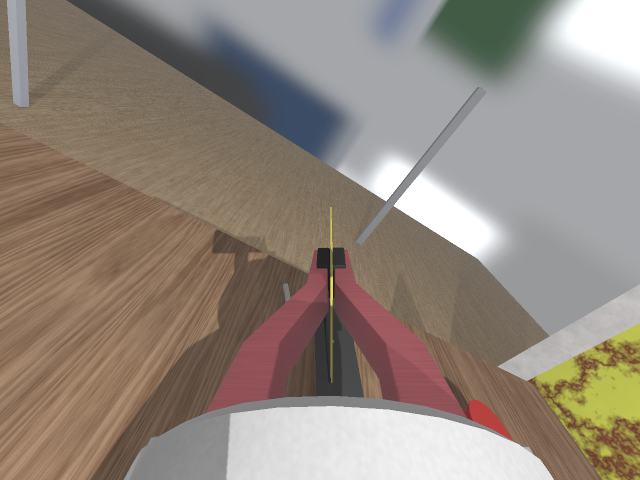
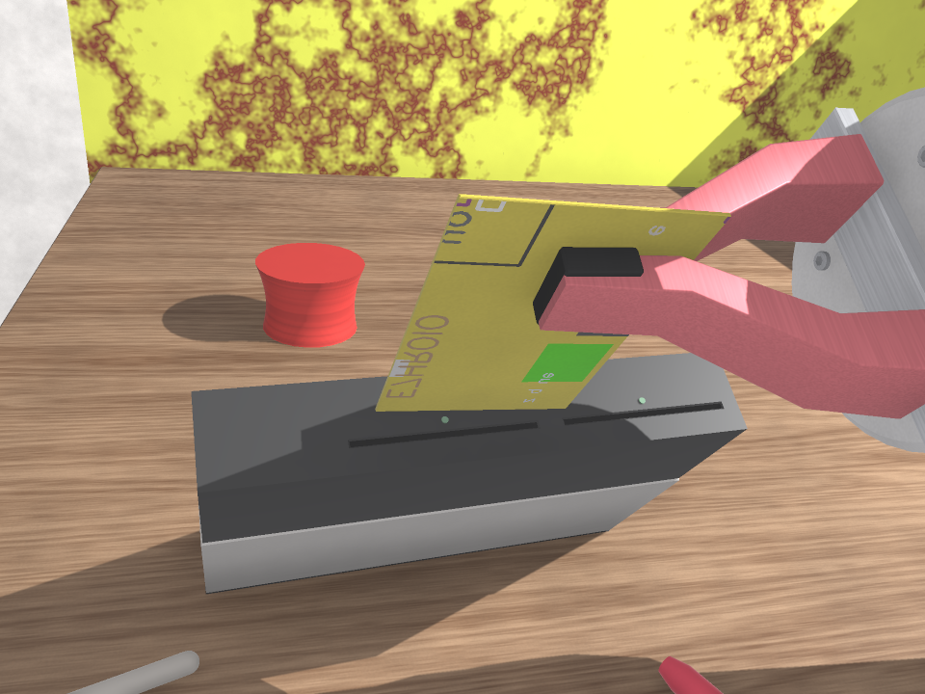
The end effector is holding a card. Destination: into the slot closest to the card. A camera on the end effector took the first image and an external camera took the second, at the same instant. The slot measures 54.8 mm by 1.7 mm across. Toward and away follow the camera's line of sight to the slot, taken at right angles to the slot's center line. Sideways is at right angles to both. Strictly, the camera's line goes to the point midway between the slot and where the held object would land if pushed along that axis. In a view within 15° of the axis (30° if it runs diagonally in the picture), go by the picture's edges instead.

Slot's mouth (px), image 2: (447, 433)
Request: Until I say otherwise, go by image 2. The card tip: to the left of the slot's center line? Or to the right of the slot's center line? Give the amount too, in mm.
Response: 3 mm right
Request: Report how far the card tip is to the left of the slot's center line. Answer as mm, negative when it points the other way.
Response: -3
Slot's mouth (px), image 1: (326, 342)
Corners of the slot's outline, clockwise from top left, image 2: (351, 440), (535, 421), (536, 427), (352, 446)
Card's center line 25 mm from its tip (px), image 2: (501, 365)
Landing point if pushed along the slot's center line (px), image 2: (464, 423)
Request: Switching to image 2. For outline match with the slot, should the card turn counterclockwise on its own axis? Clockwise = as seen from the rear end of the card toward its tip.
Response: Yes
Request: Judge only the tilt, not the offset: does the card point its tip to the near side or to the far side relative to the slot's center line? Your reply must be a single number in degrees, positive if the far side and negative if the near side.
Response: -1
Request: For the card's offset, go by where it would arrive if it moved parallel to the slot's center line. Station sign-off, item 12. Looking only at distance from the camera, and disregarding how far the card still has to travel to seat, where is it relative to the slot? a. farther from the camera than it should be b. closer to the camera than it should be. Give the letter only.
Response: a
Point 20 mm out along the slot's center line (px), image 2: (466, 402)
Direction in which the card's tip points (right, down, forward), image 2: [-0.26, 0.49, 0.83]
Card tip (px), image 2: (473, 408)
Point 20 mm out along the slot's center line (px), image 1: (326, 324)
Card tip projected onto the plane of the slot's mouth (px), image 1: (331, 349)
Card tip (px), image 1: (331, 340)
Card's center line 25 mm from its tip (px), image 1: (331, 316)
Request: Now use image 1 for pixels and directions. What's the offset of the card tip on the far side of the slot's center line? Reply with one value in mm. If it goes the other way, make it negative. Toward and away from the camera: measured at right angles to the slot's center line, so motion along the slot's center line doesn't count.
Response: -5
